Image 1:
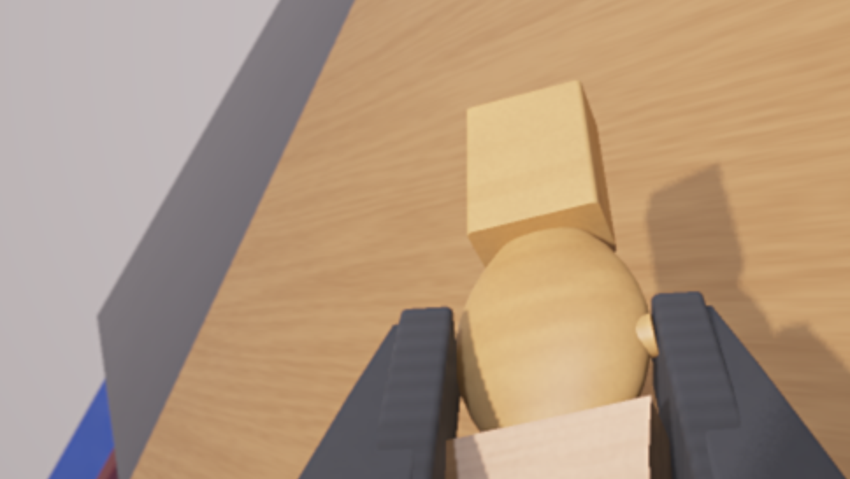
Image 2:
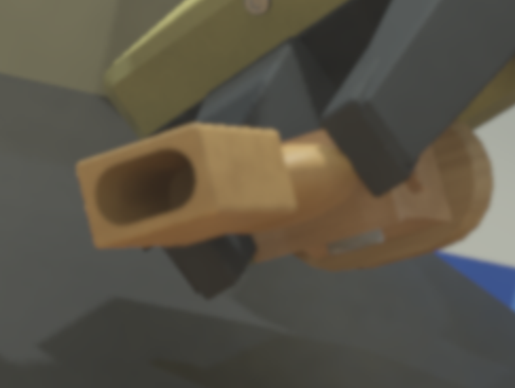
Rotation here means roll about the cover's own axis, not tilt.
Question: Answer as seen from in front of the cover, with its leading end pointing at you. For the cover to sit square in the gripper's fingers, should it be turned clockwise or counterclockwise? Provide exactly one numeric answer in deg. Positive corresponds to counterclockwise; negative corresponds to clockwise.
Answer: 14
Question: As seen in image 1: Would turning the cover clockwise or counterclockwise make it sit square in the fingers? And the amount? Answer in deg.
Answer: clockwise, 14°
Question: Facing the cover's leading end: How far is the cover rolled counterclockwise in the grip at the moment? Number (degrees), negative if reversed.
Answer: -14
